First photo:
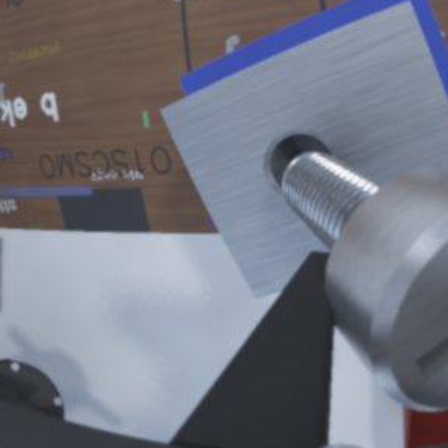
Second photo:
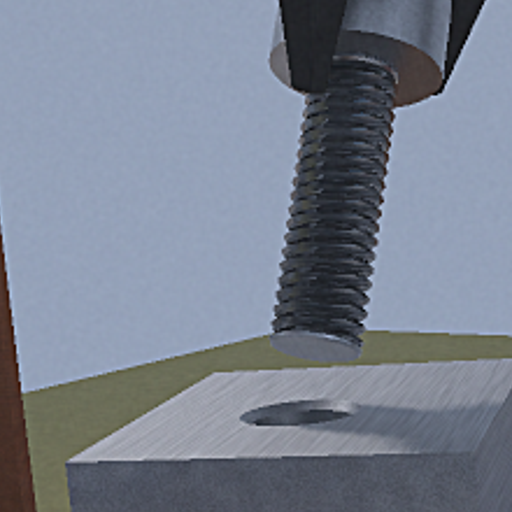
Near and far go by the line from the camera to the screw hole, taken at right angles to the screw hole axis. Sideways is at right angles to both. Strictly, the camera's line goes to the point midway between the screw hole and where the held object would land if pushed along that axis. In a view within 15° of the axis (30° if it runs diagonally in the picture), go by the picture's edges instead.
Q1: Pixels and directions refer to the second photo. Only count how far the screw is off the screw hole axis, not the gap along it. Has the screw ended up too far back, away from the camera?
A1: Yes
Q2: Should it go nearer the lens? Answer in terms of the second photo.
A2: Yes
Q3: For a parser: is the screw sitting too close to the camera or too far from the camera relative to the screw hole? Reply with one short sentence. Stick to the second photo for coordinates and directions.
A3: It is too far from the camera.
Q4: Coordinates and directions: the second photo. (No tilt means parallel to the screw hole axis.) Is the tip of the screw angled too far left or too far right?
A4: Too far left
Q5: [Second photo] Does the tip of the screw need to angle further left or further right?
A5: Further right
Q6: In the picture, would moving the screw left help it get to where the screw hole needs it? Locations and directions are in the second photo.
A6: Yes
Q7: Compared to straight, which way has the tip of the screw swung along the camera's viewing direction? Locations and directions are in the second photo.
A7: Toward the camera
